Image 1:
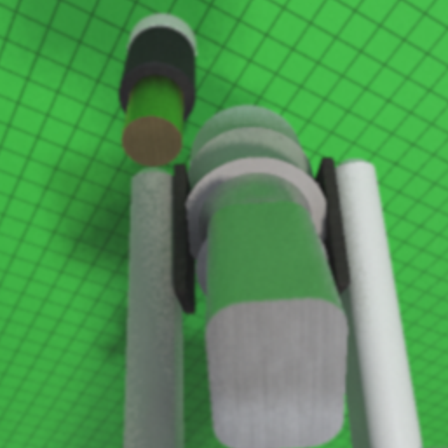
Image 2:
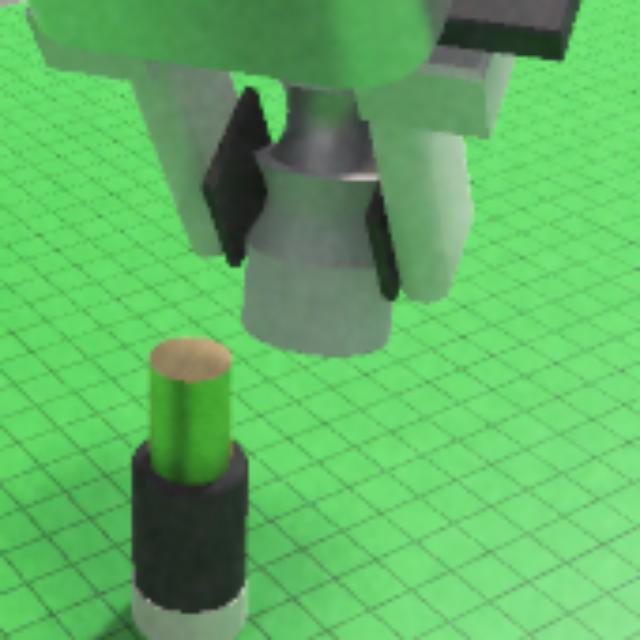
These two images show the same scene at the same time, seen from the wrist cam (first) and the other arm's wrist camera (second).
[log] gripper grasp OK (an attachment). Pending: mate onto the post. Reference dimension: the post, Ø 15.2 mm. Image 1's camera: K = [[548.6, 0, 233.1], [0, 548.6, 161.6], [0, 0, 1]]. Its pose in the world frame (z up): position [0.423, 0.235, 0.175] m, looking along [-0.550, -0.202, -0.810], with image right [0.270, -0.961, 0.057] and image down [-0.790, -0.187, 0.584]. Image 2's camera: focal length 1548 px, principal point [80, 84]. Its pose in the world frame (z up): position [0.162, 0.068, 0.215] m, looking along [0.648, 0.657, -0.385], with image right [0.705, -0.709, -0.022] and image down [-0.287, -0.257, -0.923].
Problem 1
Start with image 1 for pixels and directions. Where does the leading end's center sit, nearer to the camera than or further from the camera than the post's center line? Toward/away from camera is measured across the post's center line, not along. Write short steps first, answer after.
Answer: Image 1: leading end at [246, 157], post at [152, 142]
Image 2: leading end at [314, 330], post at [190, 358]
Let g be the gap along the axis, d the offset away from image 1's camera, and s the offset to the right in image 1
s ≈ 22.7 mm
In image 1 it looks 1.1 mm out along the axis: 0.56 g + 0.82 d - 0.12 s = 1.1
In image 2 it looks 5.2 mm out along the axis: 0.84 g - 0.48 d - 0.25 s = 5.2
Solving: g = 11.2 mm, d = -3.0 mm
=> Nearer
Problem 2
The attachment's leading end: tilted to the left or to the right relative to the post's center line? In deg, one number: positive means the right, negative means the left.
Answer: 2
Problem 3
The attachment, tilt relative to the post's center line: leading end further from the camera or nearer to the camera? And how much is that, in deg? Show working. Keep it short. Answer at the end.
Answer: Leading end at [246, 157]
50 mm back along its center line: [264, 288]
If it were straight, that would be at [269, 337]
The difference has a component of 43.2 px nearer to the camera
At about 4.19 px/mm, that's 43.2 / 4.19 = 10.3 mm
Its back end leans asin(10.3 / 50) = 12° that way, so its leading end points further from the camera
=> Further, 12°
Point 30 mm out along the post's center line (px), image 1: [142, 222]
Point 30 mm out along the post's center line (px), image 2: [191, 212]
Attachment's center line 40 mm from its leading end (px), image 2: [336, 106]
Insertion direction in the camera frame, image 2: [0.02, 0.92, 0.38]
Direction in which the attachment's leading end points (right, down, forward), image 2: [-0.06, 0.98, 0.20]
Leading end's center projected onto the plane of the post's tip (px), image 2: [312, 384]
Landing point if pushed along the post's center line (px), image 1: [242, 131]
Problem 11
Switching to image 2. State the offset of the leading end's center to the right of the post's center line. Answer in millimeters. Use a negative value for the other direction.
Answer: 21.9
